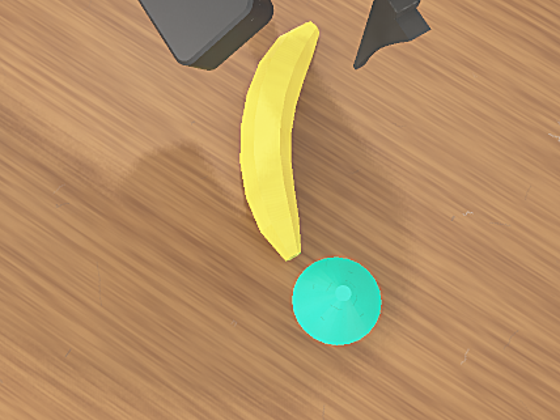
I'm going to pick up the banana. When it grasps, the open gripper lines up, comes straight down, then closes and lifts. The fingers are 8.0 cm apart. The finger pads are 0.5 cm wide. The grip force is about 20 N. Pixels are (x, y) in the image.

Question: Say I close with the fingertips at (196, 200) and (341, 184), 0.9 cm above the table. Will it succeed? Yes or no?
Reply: Yes
